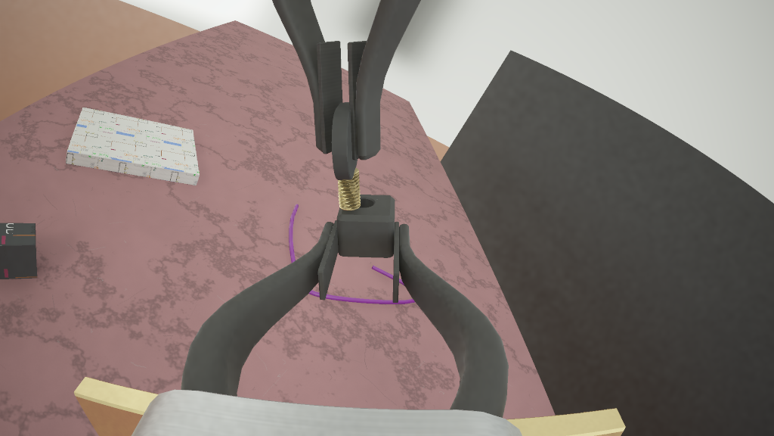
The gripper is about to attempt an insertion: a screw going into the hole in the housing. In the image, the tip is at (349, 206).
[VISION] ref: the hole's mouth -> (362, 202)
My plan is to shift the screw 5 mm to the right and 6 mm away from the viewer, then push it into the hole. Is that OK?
Yes. It's already straight, so go ahead.

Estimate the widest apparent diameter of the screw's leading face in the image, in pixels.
21

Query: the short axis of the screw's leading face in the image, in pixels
9

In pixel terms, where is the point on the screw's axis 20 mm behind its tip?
(347, 154)

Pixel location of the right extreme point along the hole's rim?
(373, 202)

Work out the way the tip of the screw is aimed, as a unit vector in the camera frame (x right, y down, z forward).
[0.01, 0.89, 0.45]

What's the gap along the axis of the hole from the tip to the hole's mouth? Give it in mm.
1 mm

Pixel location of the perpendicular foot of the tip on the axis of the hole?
(362, 199)

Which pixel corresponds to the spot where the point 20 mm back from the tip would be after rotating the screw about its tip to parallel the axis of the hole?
(348, 154)

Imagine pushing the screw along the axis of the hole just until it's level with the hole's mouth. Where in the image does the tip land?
(350, 209)
